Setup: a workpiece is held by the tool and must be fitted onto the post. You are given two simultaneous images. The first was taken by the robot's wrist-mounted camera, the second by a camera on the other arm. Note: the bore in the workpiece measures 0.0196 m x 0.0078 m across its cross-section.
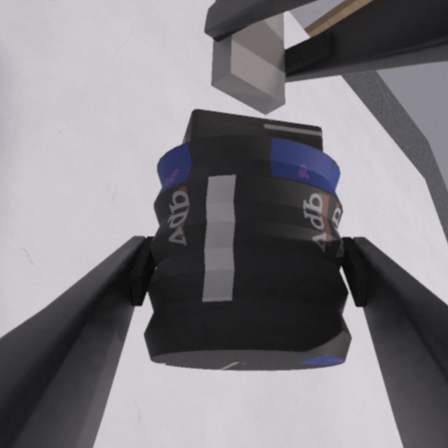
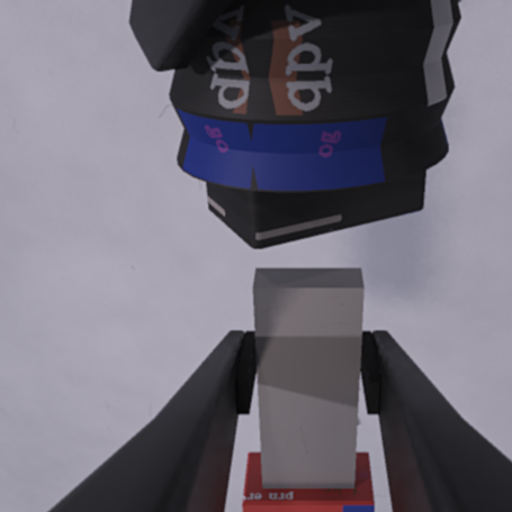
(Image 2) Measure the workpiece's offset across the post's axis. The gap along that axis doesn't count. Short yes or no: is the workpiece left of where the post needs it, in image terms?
No
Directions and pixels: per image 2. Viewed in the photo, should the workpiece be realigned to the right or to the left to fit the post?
Left
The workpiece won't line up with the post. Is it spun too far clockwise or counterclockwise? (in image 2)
It's spun 29° too far counterclockwise.
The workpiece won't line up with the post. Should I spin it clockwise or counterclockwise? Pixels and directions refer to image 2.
Spin it 29° clockwise.
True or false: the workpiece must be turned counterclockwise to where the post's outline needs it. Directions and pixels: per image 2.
False
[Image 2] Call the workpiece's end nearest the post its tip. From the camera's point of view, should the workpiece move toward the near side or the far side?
Toward the far side.
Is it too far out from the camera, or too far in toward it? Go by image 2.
Too far in toward the camera, 1.6 mm.
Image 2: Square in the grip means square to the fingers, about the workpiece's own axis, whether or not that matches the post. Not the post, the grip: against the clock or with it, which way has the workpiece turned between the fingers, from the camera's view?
with
